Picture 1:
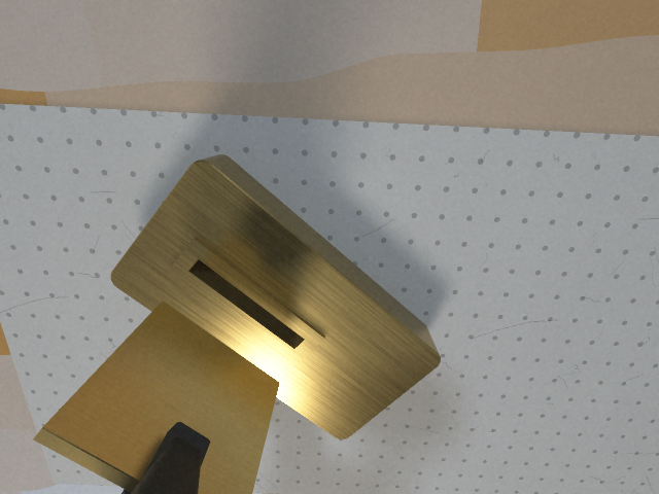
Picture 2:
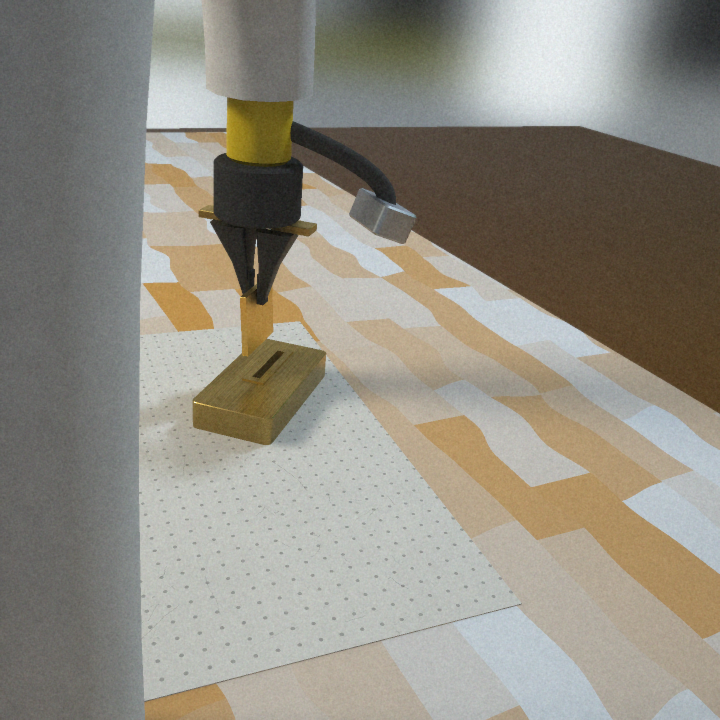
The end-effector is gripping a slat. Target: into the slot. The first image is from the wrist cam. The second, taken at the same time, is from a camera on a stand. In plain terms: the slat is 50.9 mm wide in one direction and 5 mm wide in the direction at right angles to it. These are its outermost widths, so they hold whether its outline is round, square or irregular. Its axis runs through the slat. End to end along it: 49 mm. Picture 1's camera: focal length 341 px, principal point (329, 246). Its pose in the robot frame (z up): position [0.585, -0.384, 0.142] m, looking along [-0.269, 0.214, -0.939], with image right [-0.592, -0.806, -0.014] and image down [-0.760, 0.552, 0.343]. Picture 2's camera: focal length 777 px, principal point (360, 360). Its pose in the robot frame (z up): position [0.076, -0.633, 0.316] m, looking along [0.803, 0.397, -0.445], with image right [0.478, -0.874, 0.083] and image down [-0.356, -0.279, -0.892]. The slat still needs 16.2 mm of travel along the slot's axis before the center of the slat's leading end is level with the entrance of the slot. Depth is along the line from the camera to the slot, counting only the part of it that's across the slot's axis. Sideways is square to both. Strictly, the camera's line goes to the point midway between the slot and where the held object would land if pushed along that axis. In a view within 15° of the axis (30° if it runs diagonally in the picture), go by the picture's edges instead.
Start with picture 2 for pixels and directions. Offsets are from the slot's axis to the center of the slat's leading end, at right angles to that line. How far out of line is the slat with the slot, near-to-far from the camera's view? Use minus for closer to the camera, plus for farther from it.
+4.2 mm
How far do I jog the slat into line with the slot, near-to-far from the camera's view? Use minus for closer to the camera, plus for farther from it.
-4.2 mm
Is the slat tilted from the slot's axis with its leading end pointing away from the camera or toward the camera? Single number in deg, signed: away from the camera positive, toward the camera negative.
-1.2
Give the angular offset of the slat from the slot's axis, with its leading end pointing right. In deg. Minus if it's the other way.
3.1
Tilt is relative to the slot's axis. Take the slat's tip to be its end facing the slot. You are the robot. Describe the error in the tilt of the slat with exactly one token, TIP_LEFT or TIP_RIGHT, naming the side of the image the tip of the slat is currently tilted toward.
TIP_RIGHT
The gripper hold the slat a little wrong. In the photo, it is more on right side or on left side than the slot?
Left side
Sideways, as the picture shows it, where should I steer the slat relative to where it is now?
Further right
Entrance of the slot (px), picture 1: (248, 306)
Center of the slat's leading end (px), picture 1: (220, 347)
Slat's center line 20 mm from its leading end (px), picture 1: (197, 390)
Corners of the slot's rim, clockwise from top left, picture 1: (198, 259), (304, 339), (294, 349), (188, 271)
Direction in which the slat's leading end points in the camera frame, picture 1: [0.05, -0.39, 0.92]
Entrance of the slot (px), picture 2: (269, 363)
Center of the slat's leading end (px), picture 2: (258, 343)
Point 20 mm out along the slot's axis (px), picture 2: (269, 341)
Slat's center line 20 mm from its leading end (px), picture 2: (257, 320)
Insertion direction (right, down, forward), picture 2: [-0.08, 0.89, 0.44]
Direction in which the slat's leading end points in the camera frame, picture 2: [-0.03, 0.90, 0.43]
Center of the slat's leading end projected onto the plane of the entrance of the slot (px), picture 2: (257, 361)
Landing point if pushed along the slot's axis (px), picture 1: (232, 322)
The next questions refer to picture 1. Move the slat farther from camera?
No
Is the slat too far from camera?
Yes
